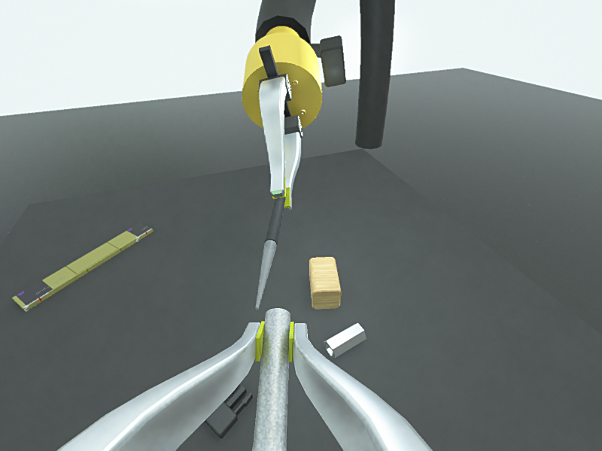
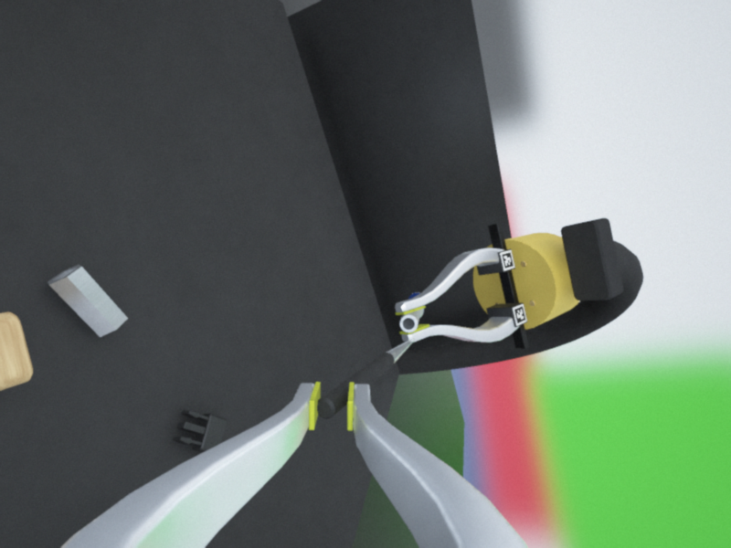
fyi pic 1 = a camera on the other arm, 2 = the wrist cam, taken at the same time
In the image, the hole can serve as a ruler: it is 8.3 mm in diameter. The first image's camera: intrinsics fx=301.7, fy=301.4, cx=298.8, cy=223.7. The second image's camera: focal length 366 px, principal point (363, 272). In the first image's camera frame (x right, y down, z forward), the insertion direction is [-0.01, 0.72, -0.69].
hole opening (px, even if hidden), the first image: (278, 313)
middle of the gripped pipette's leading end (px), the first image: (256, 308)
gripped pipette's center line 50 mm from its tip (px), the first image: (270, 245)
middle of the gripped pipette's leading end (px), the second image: (413, 339)
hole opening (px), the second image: (408, 323)
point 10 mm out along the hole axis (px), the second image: (407, 326)
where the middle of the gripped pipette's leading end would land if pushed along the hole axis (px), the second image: (414, 338)
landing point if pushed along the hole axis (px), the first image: (256, 312)
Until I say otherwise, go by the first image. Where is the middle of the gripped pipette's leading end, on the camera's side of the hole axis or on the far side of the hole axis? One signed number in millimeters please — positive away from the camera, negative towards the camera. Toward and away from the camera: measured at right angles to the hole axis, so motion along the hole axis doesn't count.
-0.3
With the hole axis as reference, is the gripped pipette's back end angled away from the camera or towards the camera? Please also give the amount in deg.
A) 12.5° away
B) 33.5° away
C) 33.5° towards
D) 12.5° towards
A
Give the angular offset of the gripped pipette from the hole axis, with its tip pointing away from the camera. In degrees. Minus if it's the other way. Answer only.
-12.5
